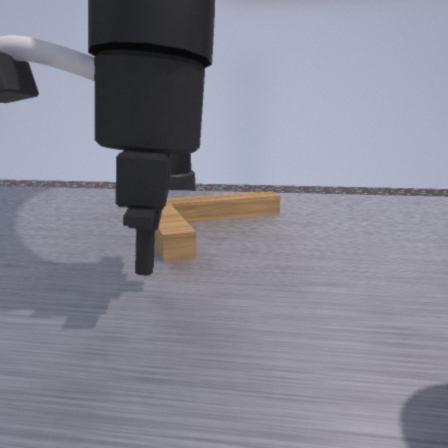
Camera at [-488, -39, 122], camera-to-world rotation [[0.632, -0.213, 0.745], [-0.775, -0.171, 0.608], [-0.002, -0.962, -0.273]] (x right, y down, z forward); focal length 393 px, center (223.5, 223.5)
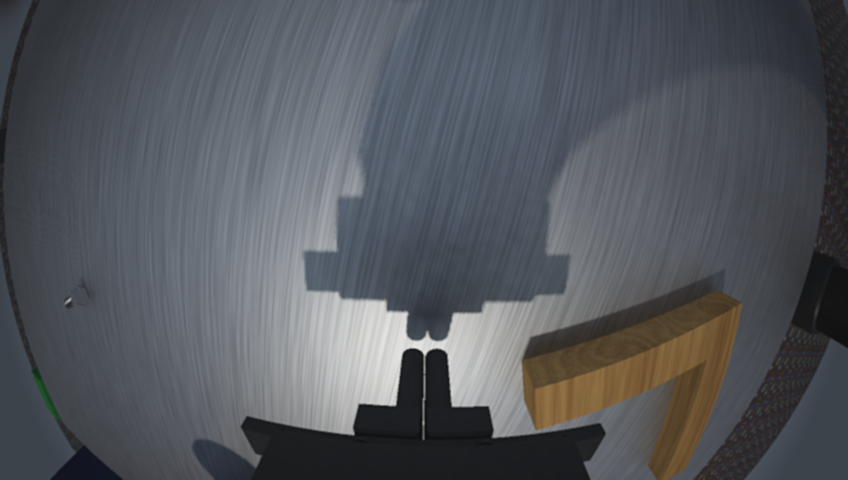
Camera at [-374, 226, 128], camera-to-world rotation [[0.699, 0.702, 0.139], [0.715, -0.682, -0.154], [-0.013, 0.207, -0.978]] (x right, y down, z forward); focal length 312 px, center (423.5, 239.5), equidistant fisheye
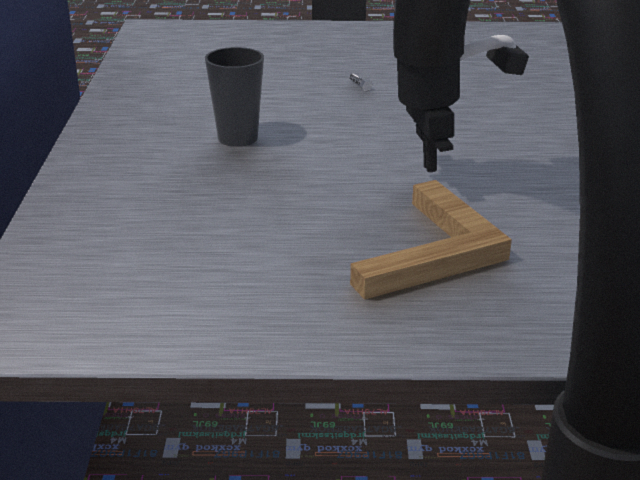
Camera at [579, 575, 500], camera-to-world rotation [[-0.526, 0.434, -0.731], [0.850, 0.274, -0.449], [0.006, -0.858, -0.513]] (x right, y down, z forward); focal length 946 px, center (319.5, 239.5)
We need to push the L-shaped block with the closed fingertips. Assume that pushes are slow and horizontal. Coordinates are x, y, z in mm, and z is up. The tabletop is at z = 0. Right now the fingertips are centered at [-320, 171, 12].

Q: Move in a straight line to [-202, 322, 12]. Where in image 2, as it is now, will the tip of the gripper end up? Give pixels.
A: [734, 291]

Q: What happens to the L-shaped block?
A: It slides along with almost no turn.
